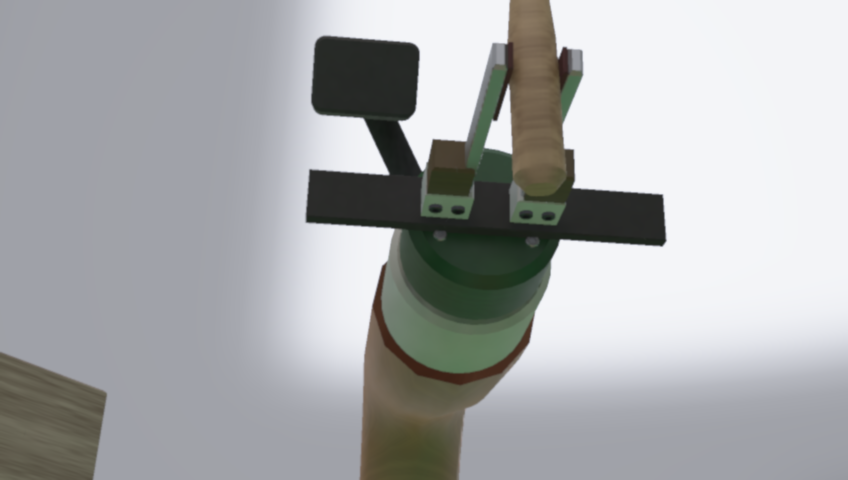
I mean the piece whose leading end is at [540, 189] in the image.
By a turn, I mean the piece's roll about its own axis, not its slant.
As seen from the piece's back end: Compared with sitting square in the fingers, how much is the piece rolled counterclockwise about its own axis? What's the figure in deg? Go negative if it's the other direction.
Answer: -12.9
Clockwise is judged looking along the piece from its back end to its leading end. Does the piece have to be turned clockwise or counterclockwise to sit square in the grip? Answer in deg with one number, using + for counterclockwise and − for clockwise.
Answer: 12.9
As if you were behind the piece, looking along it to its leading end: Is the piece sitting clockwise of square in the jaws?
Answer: Yes
